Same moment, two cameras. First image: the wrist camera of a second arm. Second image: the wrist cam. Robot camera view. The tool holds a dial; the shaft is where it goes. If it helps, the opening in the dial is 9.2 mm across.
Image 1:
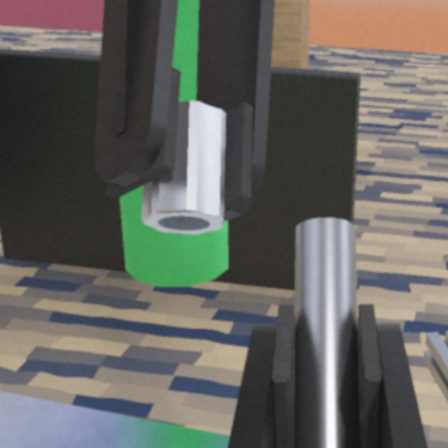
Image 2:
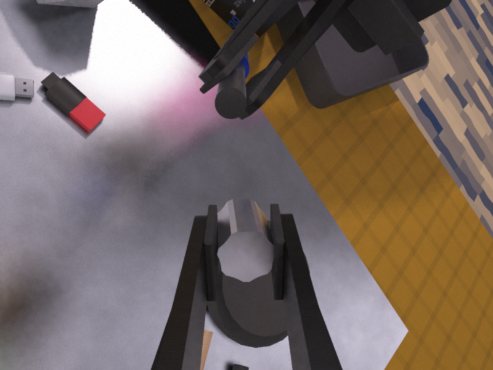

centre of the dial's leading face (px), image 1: [184, 223]
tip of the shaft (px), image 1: [325, 229]
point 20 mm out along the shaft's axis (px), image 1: [324, 111]
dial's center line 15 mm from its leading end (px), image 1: [186, 144]
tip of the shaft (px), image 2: [230, 103]
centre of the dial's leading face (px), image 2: [240, 220]
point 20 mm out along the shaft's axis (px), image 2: [228, 124]
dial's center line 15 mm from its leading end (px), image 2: [245, 246]
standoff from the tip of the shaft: 9.4 mm
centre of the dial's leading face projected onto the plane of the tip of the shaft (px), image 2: [240, 205]
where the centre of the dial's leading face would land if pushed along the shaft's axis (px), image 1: [181, 274]
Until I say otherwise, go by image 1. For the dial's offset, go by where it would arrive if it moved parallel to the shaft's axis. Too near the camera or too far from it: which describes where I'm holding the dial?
Too far from it.
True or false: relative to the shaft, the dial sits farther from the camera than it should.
True
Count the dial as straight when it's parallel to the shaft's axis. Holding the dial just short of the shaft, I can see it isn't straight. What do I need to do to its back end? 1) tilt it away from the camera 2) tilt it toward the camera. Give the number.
1
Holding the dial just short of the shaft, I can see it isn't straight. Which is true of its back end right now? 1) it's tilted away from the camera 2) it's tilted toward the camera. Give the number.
2
